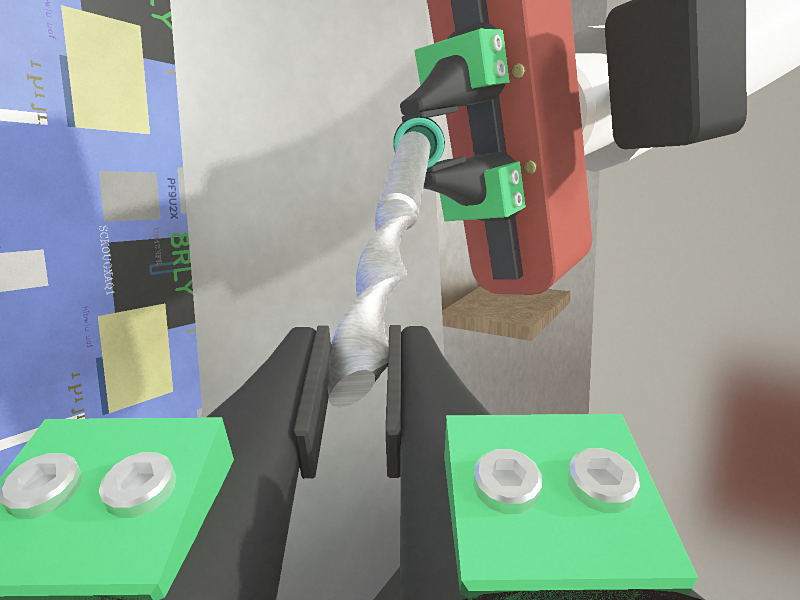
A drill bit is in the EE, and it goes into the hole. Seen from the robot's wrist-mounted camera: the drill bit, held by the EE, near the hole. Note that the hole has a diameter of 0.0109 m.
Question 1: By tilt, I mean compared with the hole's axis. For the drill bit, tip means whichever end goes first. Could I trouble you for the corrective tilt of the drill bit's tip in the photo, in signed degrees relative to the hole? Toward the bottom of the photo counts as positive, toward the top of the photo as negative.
+18.1°
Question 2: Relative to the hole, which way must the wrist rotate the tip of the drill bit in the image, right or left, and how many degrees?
Left, 4.6 degrees
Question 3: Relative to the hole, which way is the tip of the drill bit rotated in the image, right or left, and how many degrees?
Right, 4.6 degrees
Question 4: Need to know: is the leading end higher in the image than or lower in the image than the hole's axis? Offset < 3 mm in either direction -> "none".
none
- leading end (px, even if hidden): x=414, y=146
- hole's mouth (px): x=419, y=144
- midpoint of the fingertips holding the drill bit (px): x=360, y=346
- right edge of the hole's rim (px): x=437, y=144
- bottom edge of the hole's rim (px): x=419, y=162
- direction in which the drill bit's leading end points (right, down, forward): [0.09, -0.57, 0.81]
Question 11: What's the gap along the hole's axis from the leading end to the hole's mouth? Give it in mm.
Hard to tell from nearly end-on: roughly 0 to 14 mm. A look from the side would settle it.
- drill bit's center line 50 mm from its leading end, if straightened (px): x=412, y=150
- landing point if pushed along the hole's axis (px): x=414, y=146
